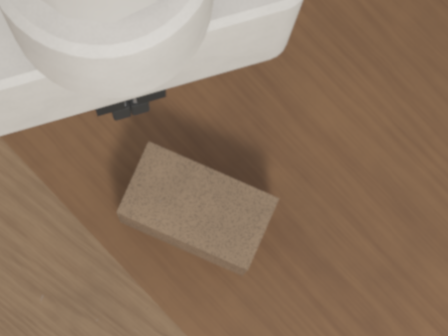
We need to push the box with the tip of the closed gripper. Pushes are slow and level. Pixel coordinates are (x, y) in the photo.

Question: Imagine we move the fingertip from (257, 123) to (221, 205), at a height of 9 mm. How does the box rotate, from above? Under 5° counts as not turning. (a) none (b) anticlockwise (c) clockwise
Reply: c
